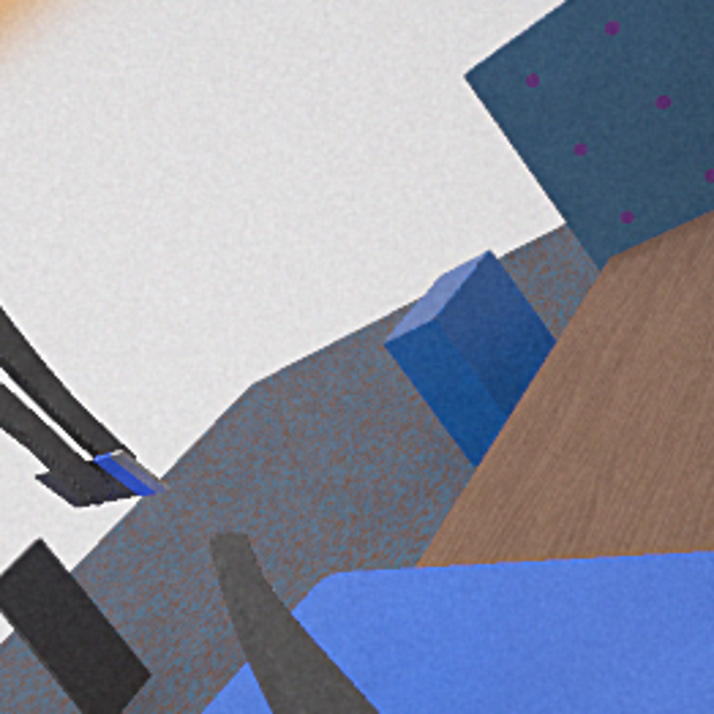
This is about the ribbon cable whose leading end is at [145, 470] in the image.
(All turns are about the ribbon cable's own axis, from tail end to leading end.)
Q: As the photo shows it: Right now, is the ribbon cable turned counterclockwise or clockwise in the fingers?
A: counterclockwise

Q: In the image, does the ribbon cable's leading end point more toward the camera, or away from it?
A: toward
